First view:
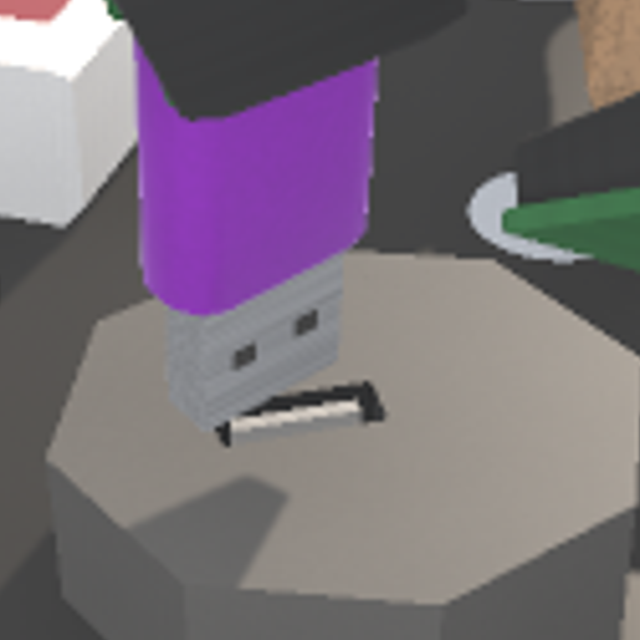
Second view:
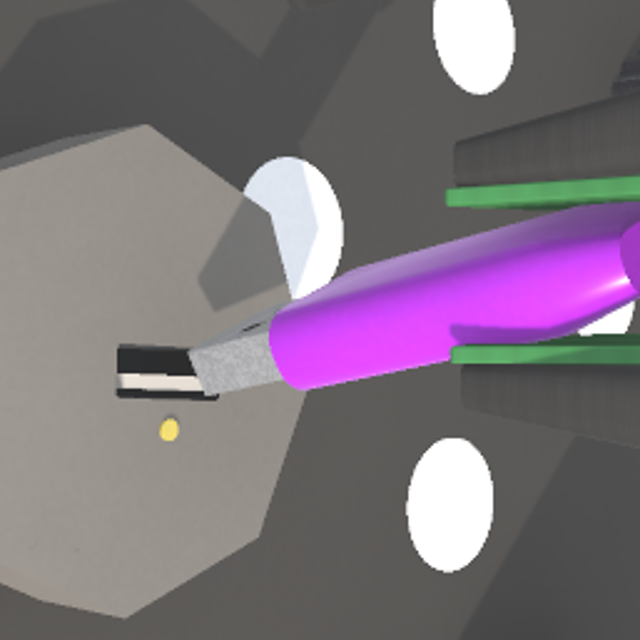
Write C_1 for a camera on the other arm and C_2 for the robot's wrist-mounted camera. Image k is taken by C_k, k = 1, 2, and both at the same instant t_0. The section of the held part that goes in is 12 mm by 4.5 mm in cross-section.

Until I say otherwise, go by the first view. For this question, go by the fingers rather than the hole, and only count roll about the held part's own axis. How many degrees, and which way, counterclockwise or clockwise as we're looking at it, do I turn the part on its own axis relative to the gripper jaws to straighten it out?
19 degrees clockwise
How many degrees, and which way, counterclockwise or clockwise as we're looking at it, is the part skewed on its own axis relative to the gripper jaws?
19 degrees counterclockwise
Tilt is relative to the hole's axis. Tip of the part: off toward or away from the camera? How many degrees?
Away, 9°
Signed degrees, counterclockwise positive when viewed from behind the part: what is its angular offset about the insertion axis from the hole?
+25
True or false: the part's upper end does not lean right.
false
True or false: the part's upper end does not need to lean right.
true
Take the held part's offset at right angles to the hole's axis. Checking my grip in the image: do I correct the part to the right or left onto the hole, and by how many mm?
Right, 3.1 mm
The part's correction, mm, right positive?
3.1 mm
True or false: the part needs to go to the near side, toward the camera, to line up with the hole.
False
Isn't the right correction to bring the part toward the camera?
No
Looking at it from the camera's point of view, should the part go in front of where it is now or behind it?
behind
